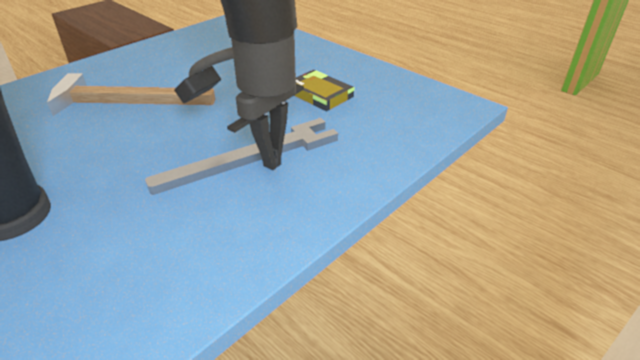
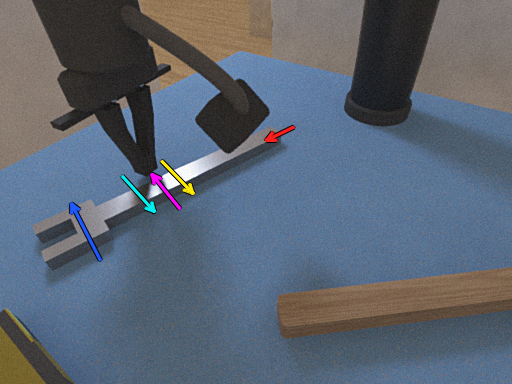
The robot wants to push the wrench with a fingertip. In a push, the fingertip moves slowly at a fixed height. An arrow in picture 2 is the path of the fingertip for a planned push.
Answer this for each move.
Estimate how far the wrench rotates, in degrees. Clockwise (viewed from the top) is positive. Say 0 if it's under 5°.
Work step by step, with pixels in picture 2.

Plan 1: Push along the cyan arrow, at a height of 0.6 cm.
Center of mass: [170, 185]
Path: [122, 176] to [154, 211]
Looking along the push, its line passes 3.1 cm right of the center of mass.
Pushing on the right turns it counterclockwise.
Answer: -17
